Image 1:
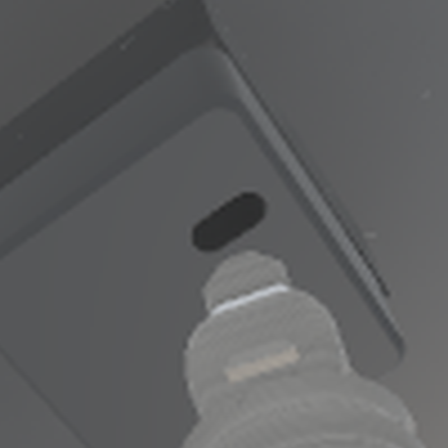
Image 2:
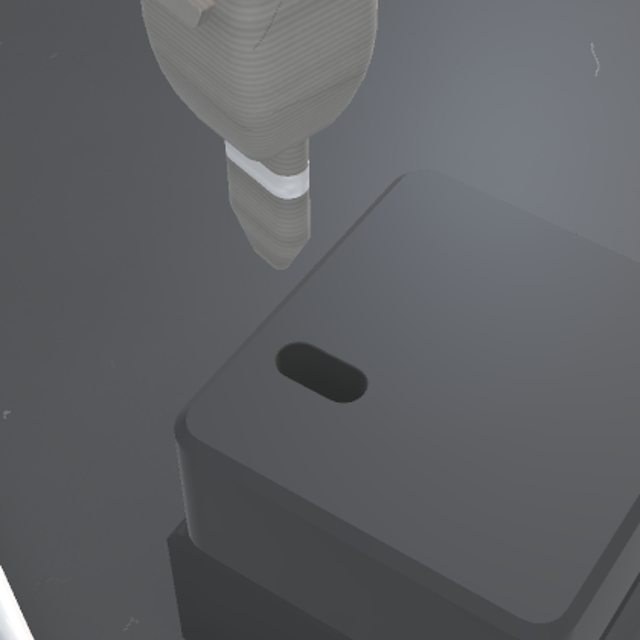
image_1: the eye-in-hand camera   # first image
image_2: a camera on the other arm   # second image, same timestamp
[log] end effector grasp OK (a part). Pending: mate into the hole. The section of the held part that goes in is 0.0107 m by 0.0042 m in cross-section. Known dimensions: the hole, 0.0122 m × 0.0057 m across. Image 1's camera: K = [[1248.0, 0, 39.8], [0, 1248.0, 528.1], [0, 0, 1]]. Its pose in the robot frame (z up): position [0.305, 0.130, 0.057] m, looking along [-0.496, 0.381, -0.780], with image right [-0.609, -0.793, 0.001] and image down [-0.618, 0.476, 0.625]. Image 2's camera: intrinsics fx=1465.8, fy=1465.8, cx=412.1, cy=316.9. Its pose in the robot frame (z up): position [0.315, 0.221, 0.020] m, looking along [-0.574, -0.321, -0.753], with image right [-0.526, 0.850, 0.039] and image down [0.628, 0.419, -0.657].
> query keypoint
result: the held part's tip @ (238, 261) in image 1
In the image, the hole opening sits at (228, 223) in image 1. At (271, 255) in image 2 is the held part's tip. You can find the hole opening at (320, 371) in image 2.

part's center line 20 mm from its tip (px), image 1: (259, 338)
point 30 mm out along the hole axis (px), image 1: (255, 321)
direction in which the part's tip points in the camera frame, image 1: [0.00, -0.63, 0.78]
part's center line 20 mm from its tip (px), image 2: (264, 113)
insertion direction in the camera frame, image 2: [-0.04, 0.66, 0.75]
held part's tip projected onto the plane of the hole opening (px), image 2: (278, 397)
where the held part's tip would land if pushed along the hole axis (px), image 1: (217, 184)
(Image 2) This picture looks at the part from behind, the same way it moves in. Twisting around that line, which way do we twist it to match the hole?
Counterclockwise.
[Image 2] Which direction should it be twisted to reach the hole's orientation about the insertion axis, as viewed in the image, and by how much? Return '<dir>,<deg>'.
counterclockwise,15
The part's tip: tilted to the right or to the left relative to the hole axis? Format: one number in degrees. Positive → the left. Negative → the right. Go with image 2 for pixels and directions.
0
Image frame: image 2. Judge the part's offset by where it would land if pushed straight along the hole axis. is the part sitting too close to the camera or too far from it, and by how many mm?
too close to the camera, 3.8 mm
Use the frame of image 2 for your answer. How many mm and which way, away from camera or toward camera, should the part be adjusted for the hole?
3.8 mm away from the camera.
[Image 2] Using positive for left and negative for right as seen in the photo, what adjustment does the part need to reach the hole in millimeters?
-5.2 mm
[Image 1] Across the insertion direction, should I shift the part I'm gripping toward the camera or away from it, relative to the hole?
I should shift it away from the camera.
